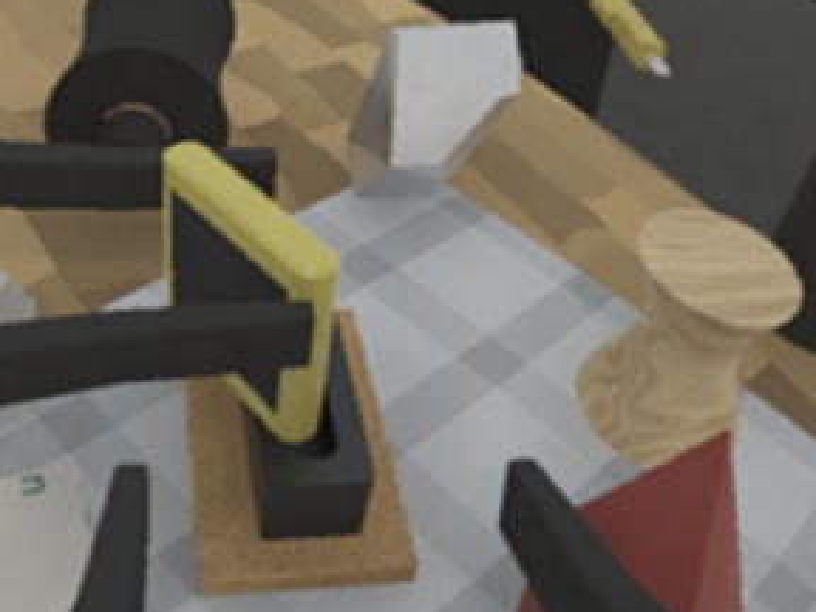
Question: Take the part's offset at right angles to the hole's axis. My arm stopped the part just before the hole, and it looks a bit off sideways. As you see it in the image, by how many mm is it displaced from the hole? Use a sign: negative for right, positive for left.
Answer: +10.9 mm
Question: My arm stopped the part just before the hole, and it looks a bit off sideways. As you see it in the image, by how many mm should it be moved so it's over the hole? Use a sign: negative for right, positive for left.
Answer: -10.9 mm
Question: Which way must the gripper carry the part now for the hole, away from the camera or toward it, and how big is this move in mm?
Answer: Away from the camera, 2.1 mm.
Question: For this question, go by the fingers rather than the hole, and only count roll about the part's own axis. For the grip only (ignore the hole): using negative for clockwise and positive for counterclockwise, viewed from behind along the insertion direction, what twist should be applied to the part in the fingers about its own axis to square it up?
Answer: -29.9°
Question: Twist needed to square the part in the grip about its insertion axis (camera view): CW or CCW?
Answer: CW
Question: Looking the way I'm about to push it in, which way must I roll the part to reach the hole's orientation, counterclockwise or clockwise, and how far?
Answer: Clockwise, 29.9°.
